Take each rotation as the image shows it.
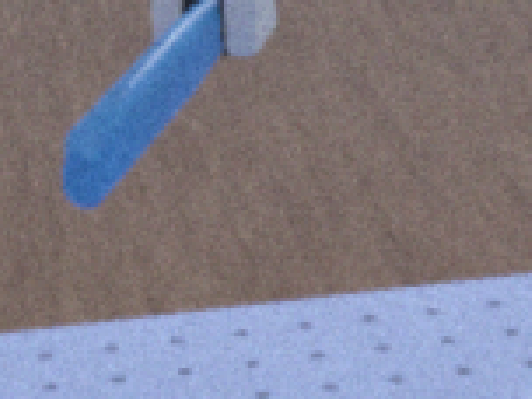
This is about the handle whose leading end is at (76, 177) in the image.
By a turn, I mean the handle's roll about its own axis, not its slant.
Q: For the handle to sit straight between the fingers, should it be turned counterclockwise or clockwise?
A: Counterclockwise
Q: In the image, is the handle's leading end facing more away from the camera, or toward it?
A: Toward
